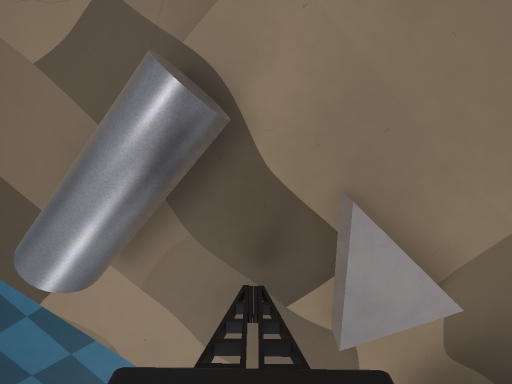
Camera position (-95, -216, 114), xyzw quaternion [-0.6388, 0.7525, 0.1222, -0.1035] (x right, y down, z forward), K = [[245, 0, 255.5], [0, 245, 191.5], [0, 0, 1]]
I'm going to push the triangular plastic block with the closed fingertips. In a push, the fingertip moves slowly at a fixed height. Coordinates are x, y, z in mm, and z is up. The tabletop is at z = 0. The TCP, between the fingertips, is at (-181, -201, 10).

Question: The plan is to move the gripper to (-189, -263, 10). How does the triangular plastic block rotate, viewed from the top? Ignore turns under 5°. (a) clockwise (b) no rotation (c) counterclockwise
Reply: b

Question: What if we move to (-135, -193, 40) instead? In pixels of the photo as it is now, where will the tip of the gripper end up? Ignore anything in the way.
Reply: (208, 242)

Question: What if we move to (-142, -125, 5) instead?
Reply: (92, 238)
